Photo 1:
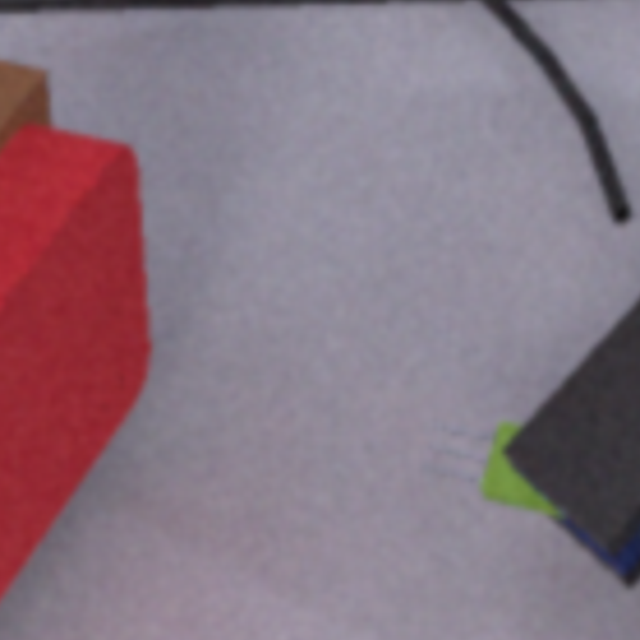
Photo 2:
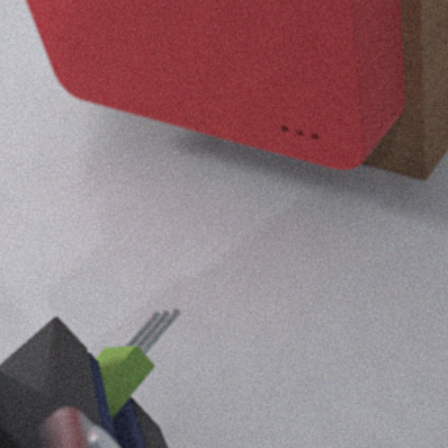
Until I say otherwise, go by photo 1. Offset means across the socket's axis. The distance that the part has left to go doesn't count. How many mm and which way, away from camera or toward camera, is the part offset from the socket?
2 mm away from the camera.
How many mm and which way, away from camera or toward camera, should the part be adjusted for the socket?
2 mm toward the camera.
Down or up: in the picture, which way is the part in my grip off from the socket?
up
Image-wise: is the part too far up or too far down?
Too far up
